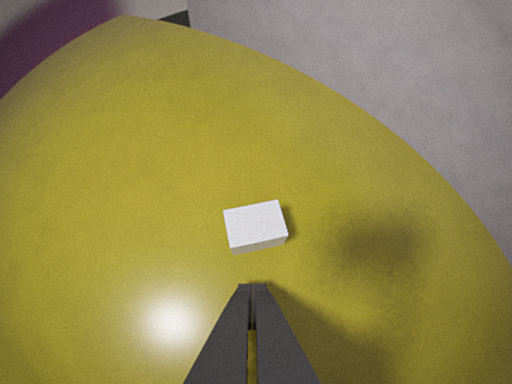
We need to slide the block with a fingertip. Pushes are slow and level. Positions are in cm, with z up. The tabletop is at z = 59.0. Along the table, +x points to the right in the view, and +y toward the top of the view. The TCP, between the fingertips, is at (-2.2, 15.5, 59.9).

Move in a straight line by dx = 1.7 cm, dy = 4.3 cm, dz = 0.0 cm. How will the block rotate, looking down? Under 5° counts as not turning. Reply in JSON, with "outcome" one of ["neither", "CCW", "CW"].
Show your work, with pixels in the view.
The push goes from (252, 287) to (278, 221).
In the view, it goes mostly up.
The center of mass is at (254, 228).
The push's line passes right of the center of mass.
Pushing up, right of the center of mass, turns it counterclockwise.
Answer: {"outcome": "CCW"}

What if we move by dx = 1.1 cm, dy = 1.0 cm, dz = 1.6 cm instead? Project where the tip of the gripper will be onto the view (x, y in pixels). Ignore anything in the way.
(272, 268)
